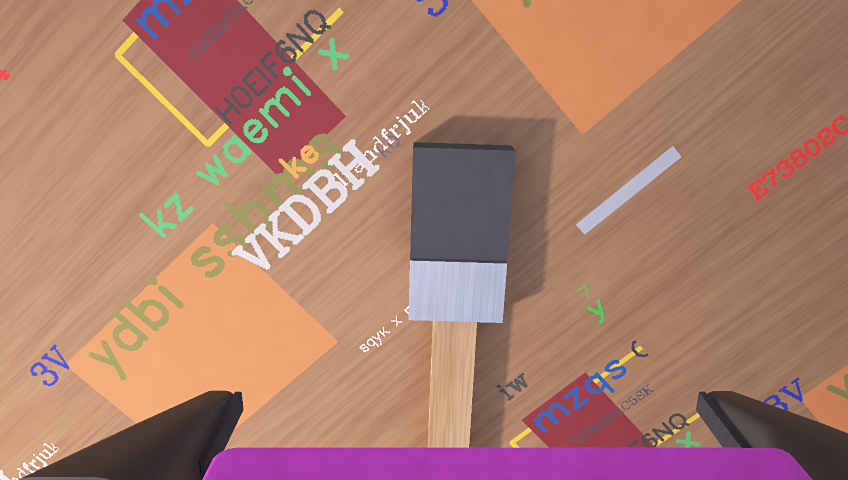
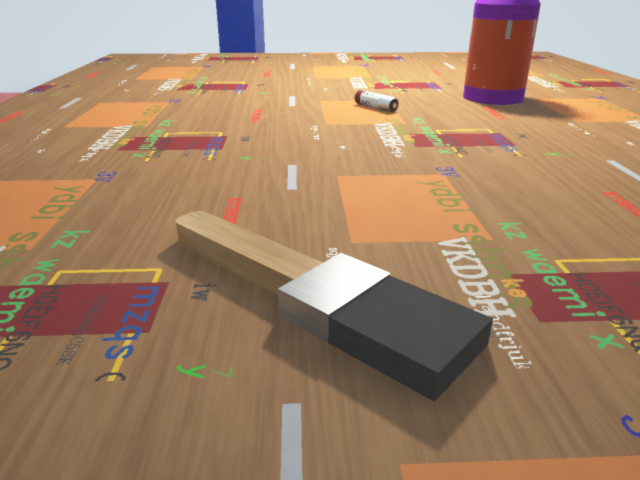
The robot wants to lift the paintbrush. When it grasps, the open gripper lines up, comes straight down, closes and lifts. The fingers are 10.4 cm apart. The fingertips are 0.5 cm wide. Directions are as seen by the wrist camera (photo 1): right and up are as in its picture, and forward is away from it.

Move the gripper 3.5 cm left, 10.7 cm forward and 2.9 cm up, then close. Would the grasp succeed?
No.

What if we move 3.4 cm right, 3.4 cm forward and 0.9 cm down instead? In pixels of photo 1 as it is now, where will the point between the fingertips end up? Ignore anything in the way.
(580, 400)

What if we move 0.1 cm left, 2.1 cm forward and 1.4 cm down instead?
(460, 434)

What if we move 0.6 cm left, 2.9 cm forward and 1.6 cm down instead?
(438, 432)

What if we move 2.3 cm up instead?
(469, 300)

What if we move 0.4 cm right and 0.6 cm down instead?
(485, 425)

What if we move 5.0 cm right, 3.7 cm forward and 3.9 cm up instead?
(633, 233)
